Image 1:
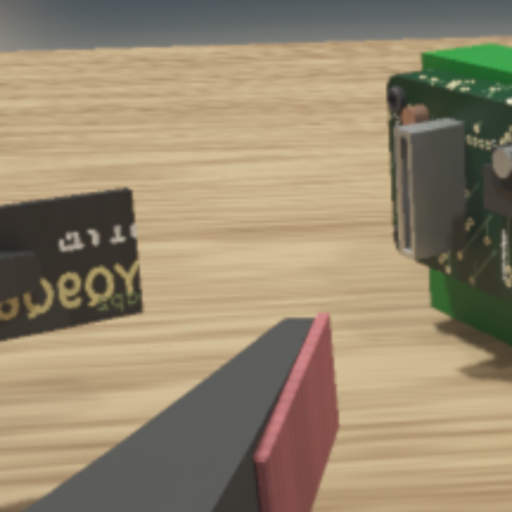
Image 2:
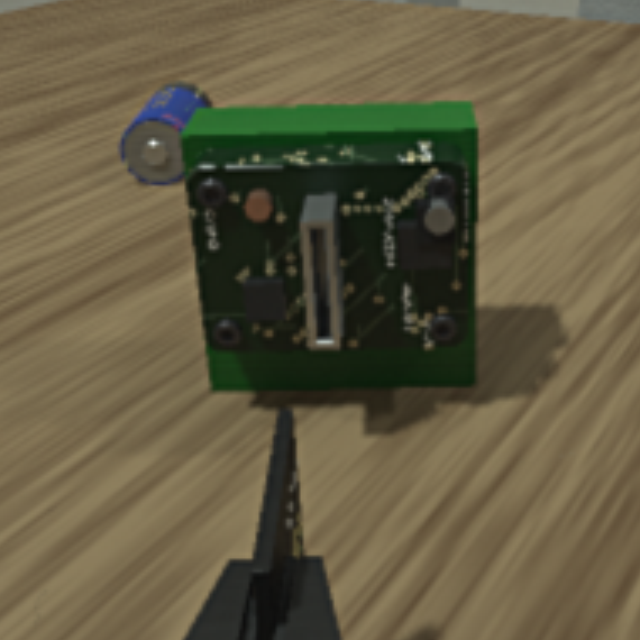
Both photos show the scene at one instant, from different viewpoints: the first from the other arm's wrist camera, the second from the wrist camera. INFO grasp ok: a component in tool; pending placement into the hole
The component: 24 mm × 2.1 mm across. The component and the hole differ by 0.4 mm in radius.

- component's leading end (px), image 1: (136, 251)
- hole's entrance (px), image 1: (404, 195)
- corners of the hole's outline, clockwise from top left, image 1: (398, 136), (405, 138), (410, 251), (403, 248)
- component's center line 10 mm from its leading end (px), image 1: (84, 259)
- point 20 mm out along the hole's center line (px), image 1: (323, 212)
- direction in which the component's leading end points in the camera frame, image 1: [0.78, -0.22, 0.58]
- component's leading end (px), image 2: (291, 483)
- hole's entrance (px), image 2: (320, 287)
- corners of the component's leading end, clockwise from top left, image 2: (278, 409), (293, 408), (304, 552), (289, 552)
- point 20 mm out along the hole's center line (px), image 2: (312, 338)
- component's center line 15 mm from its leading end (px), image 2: (282, 554)
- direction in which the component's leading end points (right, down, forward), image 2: [-0.03, -0.37, 0.93]
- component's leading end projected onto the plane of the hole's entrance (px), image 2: (321, 287)
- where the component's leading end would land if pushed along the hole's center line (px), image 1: (405, 195)
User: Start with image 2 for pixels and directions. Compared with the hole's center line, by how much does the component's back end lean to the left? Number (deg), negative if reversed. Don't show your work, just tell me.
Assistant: -1
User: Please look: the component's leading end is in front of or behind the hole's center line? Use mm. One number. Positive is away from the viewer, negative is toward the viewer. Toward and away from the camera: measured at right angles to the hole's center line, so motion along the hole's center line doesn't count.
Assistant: 0.0
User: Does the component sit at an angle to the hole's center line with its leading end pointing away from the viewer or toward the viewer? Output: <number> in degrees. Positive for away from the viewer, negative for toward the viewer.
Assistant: 3
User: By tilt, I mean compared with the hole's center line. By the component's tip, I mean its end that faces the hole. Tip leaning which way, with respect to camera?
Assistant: Away from the camera.
